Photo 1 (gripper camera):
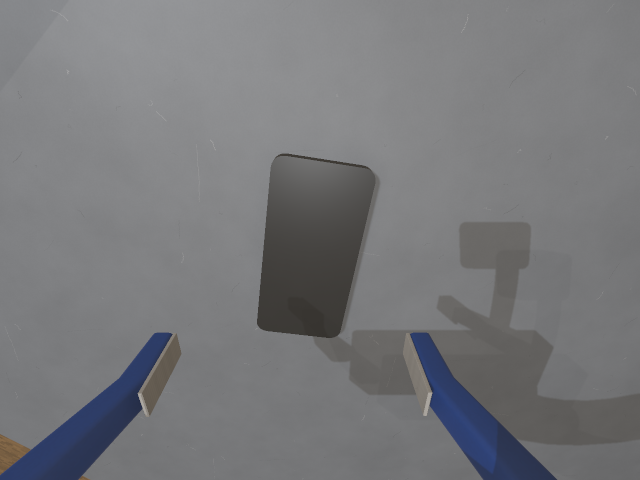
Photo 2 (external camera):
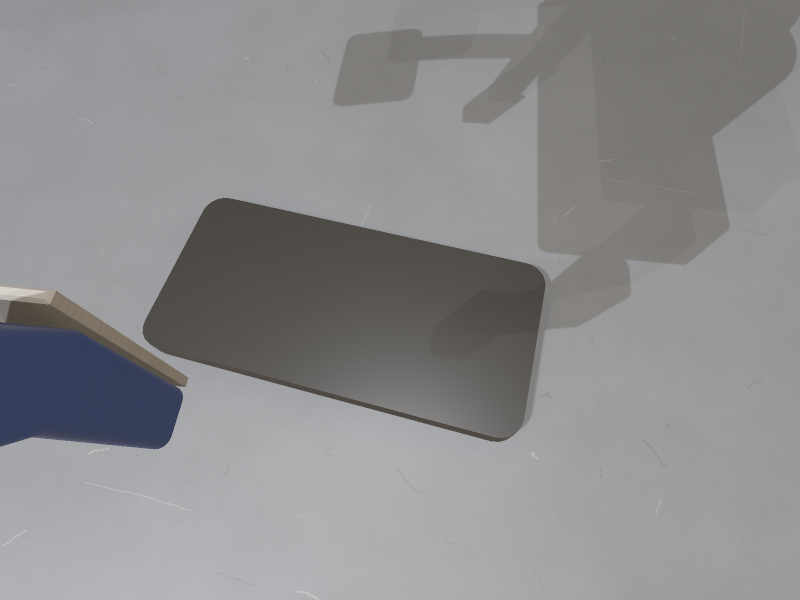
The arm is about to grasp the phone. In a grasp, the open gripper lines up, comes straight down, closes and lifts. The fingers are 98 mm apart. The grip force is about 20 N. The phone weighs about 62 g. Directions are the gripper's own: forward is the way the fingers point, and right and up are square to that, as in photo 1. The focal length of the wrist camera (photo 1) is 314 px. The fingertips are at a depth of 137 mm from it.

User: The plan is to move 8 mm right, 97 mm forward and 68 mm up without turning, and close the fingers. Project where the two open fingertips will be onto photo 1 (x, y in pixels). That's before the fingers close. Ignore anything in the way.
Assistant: (234, 146) and (391, 148)

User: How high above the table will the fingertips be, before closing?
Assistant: 4 mm

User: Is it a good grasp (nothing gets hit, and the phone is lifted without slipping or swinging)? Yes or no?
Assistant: No

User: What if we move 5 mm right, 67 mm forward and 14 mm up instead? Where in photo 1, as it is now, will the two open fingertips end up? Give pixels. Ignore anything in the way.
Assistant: (225, 245) and (386, 246)

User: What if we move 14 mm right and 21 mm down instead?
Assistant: (217, 377) and (428, 377)
